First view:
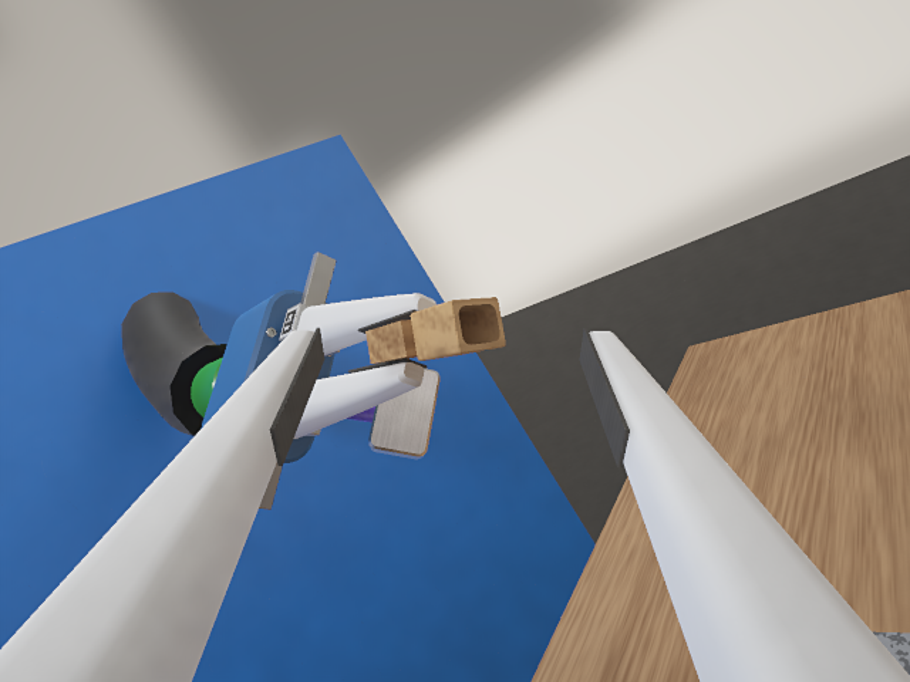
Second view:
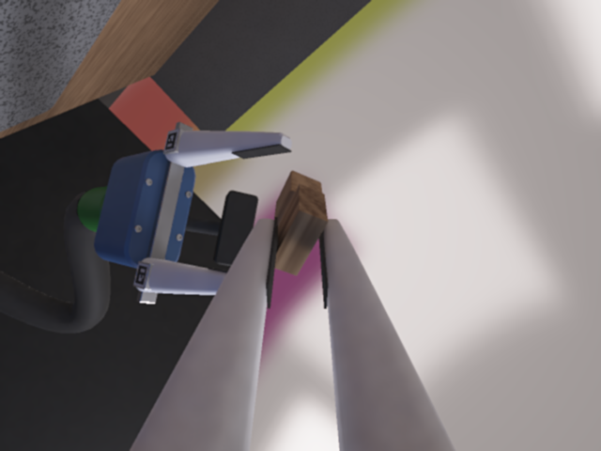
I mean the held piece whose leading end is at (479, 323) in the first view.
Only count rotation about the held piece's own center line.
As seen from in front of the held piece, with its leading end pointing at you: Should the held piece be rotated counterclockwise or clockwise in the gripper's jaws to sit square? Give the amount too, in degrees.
25 degrees clockwise
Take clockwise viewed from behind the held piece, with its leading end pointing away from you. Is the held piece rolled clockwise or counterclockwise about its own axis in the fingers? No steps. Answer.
Clockwise
